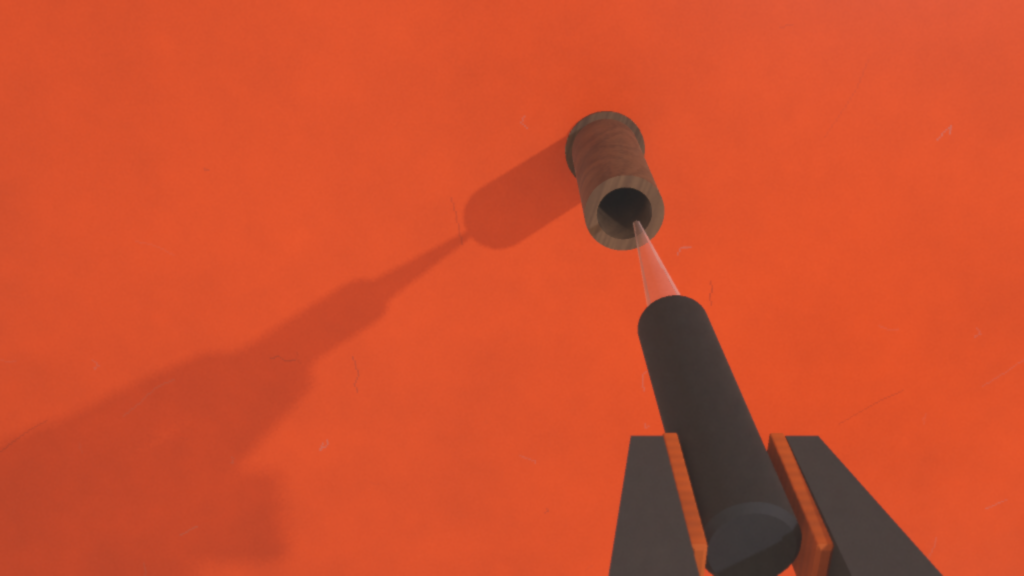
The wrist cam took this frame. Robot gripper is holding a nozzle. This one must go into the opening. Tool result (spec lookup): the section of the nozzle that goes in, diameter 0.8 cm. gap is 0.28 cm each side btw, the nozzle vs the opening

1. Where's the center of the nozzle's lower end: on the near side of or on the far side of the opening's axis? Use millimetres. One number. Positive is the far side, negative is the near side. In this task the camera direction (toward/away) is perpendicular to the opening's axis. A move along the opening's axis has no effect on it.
-0.9
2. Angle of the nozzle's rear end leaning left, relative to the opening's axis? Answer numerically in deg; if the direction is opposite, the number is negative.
0
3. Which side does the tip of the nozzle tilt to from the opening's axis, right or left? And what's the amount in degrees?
0 degrees
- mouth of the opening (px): [624, 213]
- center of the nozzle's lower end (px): [636, 223]
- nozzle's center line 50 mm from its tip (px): [670, 319]
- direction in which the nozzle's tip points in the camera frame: [-0.01, -0.42, 0.91]
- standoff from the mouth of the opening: 11.0 mm
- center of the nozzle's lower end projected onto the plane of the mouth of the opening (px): [631, 207]
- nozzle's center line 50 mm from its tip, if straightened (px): [668, 319]
